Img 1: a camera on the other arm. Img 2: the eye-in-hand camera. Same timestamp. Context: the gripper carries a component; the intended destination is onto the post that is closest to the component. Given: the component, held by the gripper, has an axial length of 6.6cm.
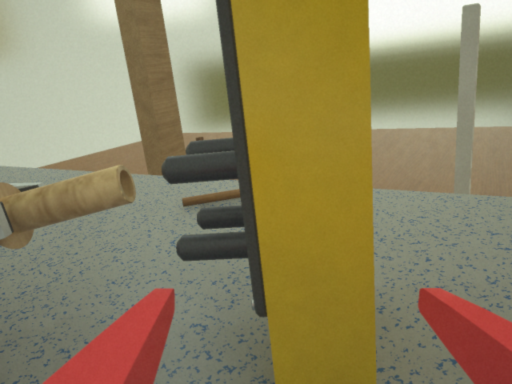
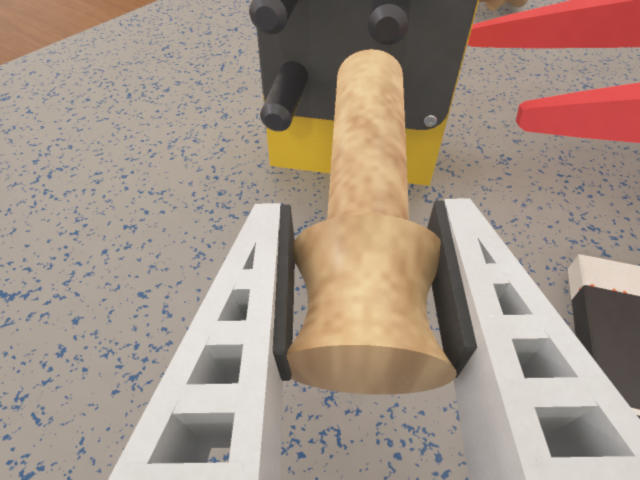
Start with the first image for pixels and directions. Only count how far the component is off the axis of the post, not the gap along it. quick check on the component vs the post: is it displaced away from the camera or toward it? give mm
away from the camera, 3.1 mm

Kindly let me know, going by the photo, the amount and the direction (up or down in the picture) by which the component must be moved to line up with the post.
Up, 3.5 mm

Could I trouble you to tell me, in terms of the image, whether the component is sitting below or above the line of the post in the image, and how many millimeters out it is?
Below, 3.5 mm

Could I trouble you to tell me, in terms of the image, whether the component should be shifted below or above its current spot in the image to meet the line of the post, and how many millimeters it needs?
Above, 3.5 mm

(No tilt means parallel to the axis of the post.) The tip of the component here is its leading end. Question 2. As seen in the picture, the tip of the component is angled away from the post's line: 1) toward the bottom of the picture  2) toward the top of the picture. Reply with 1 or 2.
2

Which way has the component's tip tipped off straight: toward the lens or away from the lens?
Away from the lens, by 4°.
